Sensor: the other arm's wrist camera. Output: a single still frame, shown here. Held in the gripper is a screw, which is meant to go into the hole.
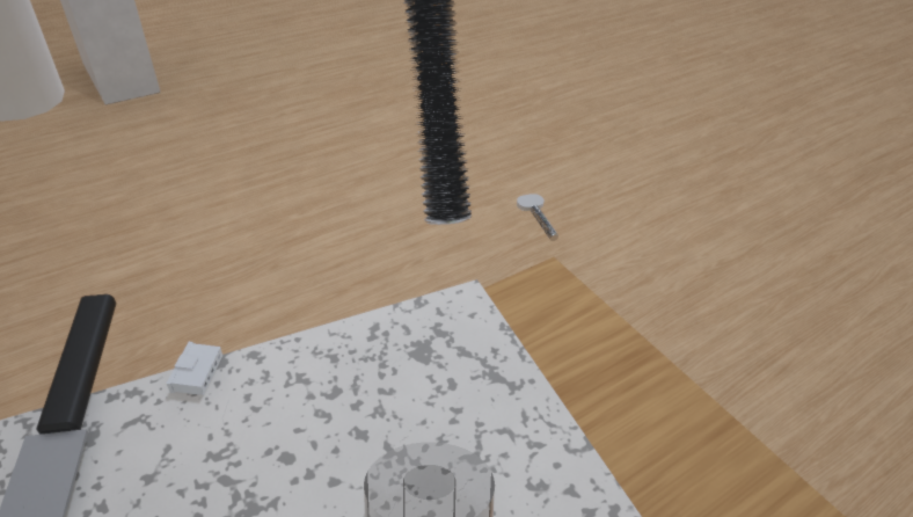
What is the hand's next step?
Tilt the screw's back end 6° right and 6° towards the camera, pivoting on its leading end. Shift the screw 2 mm left and 7 mm towards the camera. Then slide it straight in.
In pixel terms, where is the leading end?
x=448, y=219
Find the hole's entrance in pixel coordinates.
x=429, y=481
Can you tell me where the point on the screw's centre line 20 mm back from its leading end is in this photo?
x=433, y=45
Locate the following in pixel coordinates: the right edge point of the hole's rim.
x=456, y=481
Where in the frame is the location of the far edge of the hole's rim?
x=430, y=464
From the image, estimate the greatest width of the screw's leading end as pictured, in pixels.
48 px
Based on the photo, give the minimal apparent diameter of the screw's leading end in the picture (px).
9 px
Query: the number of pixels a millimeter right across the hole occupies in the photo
7.9
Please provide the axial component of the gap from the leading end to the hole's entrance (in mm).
32 mm
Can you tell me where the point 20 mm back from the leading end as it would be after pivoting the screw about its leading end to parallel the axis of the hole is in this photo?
x=451, y=44
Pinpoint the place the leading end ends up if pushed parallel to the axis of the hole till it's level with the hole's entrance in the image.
x=443, y=446
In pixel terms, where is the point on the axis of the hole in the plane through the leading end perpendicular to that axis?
x=432, y=238
